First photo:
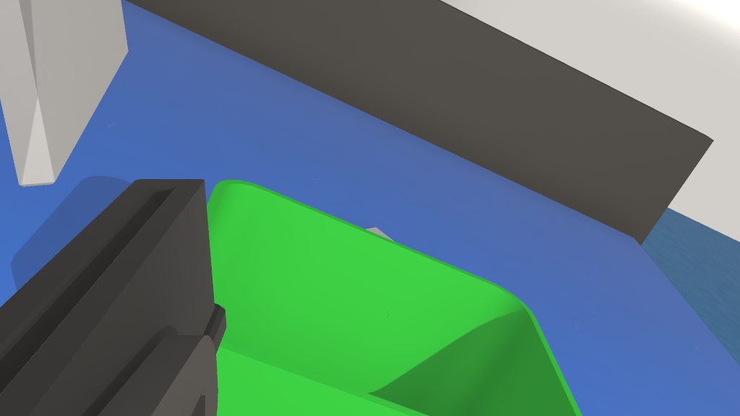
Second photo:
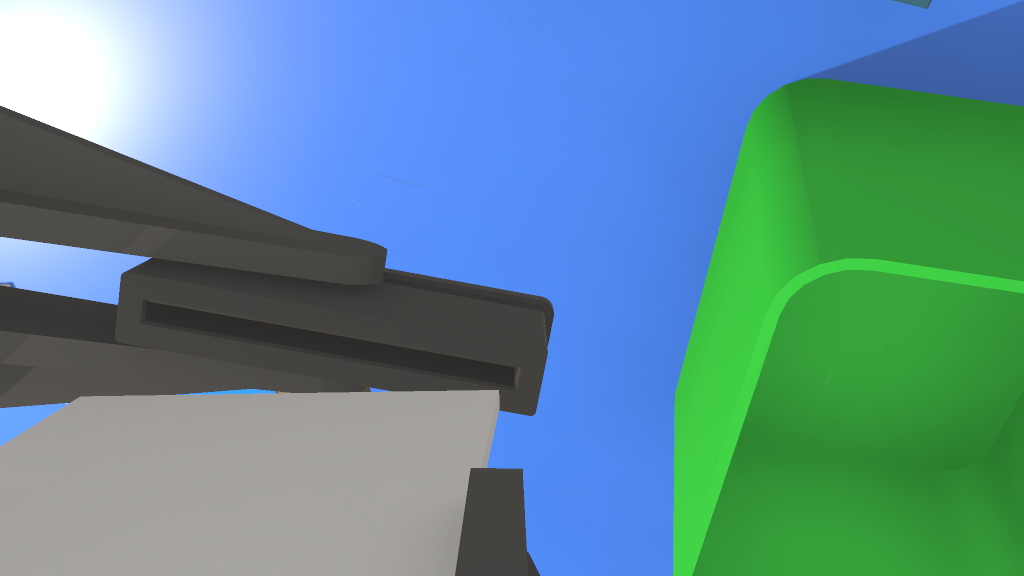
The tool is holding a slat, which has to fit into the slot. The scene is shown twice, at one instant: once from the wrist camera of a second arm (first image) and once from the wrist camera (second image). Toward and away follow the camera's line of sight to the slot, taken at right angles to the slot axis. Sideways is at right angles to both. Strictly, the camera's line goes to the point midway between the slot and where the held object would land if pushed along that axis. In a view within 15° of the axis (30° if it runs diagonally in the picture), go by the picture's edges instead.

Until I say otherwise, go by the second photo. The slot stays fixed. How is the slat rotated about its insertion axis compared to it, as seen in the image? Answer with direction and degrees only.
counterclockwise 12 degrees

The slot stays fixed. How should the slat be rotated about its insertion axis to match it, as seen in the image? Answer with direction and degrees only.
clockwise 12 degrees

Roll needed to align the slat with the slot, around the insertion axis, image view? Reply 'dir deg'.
cw 12

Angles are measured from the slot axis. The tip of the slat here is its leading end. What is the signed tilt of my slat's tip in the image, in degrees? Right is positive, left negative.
3°

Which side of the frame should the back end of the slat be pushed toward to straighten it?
Right

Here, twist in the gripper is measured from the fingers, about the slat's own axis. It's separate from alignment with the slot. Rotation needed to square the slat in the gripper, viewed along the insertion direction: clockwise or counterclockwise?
Clockwise

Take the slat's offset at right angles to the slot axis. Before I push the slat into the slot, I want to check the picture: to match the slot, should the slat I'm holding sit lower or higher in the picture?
higher

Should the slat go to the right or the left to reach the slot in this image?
The right

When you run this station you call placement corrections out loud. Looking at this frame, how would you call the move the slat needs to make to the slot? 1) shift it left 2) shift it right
2

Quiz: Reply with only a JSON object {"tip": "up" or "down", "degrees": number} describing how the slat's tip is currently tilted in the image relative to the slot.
{"tip": "down", "degrees": 2}
